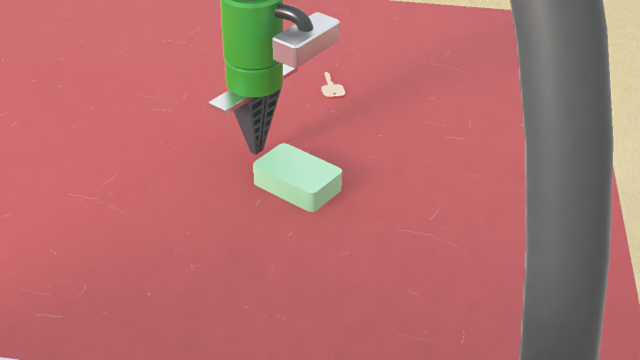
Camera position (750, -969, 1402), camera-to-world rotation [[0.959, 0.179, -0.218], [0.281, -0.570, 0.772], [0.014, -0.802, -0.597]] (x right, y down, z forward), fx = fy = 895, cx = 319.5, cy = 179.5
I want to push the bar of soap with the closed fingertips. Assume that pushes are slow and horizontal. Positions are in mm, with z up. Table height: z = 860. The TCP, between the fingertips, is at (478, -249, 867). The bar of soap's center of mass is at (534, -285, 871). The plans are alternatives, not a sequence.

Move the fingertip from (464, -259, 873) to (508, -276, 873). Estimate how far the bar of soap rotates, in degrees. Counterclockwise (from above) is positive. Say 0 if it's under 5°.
0

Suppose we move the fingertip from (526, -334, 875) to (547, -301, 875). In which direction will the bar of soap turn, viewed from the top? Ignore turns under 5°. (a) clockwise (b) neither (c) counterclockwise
c

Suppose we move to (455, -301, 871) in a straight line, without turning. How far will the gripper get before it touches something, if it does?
All the way

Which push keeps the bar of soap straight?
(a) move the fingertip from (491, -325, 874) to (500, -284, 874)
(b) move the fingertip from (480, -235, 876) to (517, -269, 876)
(b)

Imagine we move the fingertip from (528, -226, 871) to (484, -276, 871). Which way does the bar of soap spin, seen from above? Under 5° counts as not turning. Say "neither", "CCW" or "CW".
CCW

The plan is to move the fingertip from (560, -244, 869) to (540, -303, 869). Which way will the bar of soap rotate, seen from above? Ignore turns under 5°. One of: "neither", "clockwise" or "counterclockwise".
clockwise

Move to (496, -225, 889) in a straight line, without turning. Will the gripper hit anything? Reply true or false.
false

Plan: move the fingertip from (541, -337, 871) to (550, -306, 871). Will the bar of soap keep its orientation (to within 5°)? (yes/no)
no

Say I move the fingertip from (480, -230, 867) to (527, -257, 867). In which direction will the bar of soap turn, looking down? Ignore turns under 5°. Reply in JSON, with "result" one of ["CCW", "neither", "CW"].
{"result": "CW"}

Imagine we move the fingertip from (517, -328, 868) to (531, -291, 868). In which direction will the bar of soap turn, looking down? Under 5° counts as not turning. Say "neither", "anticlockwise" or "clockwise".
neither
